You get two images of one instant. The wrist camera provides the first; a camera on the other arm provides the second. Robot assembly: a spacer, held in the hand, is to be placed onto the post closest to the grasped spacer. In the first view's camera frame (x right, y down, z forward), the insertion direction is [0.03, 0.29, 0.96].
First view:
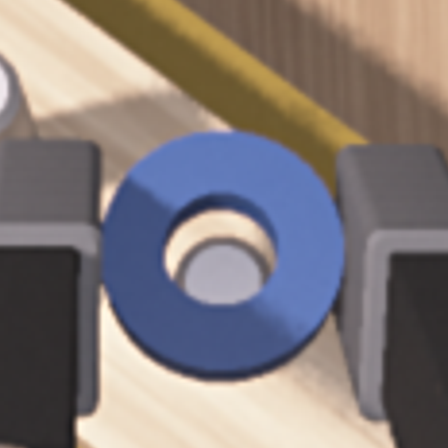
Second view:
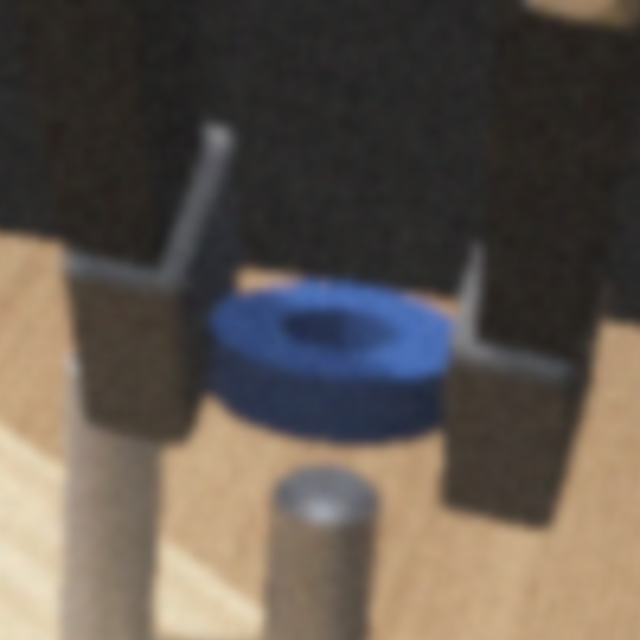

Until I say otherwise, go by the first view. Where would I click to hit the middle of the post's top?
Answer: (223, 282)
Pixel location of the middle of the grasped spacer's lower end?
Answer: (220, 265)
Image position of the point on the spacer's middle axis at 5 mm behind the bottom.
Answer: (221, 250)
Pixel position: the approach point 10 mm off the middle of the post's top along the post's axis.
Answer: (222, 260)
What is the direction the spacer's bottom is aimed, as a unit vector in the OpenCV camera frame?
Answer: [0.02, 0.35, 0.94]
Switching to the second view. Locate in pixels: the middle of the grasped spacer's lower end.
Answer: (332, 397)
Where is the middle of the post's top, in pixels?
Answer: (327, 482)
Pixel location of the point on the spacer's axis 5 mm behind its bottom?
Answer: (339, 336)
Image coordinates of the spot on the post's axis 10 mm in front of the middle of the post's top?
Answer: (337, 366)
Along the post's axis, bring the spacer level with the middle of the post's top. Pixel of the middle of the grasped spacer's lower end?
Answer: (325, 482)
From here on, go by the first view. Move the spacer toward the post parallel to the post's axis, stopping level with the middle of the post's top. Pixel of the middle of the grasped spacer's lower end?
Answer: (220, 281)
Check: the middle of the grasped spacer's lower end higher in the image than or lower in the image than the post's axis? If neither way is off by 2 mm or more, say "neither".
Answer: neither
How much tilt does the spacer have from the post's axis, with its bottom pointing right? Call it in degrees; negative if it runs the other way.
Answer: -1
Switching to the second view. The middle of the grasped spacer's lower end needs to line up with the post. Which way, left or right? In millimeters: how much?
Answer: Right, 0.2 mm
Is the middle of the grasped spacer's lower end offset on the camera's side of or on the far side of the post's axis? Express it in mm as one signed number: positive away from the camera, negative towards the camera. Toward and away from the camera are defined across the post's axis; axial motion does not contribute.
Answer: +0.1
